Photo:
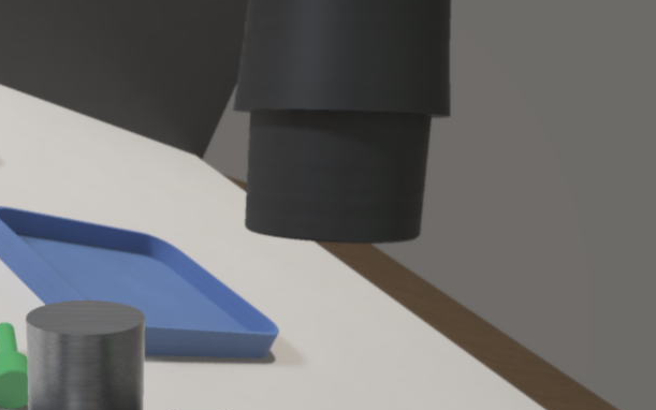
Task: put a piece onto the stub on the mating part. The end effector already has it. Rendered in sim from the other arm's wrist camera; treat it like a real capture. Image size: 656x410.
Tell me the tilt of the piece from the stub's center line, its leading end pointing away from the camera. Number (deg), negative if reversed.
-4
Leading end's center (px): (330, 231)
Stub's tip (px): (86, 316)
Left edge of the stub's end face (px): (27, 314)
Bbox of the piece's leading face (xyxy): [244, 222, 419, 244]
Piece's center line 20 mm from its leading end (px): (344, 35)
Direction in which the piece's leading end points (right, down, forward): [-0.03, 0.97, 0.23]
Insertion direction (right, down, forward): [-0.04, 0.95, 0.30]
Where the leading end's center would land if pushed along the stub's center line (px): (322, 327)
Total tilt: 4 deg
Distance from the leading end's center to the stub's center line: 26.5 mm
